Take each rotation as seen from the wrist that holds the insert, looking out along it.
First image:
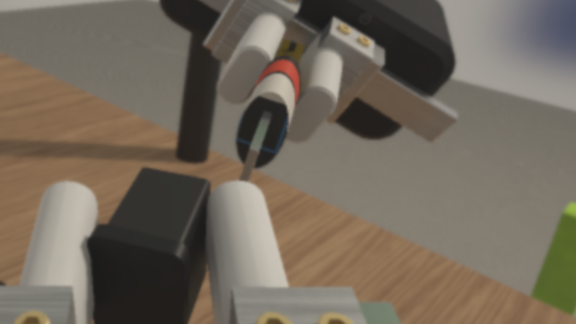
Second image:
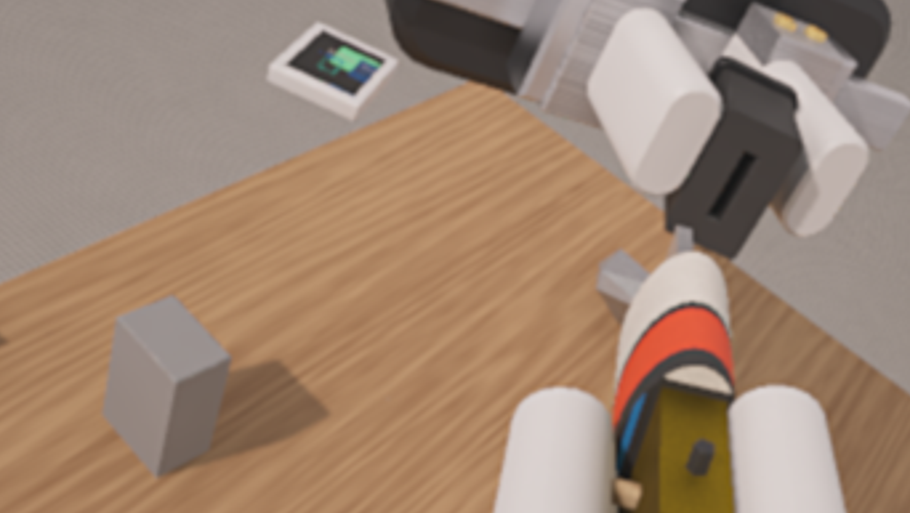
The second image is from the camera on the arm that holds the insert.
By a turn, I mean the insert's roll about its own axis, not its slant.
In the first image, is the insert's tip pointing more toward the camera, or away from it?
toward

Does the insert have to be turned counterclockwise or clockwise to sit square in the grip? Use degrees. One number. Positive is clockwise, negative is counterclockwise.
-16
